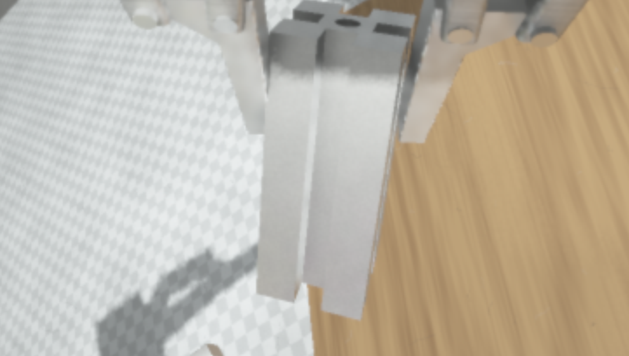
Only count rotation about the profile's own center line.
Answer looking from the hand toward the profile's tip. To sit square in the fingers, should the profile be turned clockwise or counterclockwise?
counterclockwise
